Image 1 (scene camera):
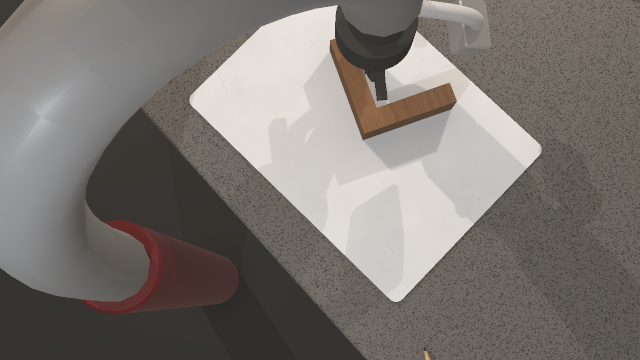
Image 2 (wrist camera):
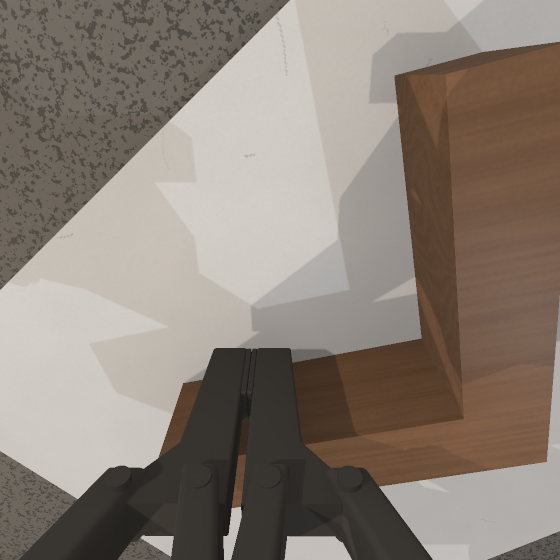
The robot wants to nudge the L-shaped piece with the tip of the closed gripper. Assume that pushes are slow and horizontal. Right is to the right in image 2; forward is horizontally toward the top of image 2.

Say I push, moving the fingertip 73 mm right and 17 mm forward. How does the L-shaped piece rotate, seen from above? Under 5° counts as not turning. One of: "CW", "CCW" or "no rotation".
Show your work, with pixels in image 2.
The push goes from (252, 361) to (521, 312).
In image 2, it goes mostly right.
The center of mass is at (389, 351). Projected to the push's height, it's at (385, 338).
The push's line passes through the center of mass.
Pushing right, through the center of mass, slides it with almost no turn.
Answer: no rotation

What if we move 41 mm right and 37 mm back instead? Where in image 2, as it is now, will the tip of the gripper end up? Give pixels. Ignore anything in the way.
(379, 452)

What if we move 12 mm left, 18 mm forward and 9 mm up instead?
(199, 327)

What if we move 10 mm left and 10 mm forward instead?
(217, 332)
